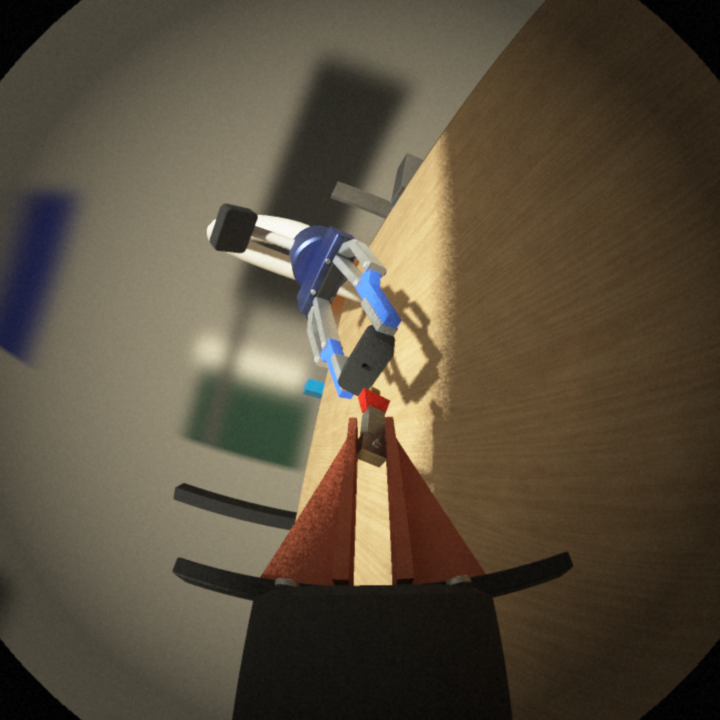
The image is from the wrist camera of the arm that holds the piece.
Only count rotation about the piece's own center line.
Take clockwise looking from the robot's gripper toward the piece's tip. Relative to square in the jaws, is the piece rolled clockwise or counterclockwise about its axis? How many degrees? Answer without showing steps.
clockwise, 31°
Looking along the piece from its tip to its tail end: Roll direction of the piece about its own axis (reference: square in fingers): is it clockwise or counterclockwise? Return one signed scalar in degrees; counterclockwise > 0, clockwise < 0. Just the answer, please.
31
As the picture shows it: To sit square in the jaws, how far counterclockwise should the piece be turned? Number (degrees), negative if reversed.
31
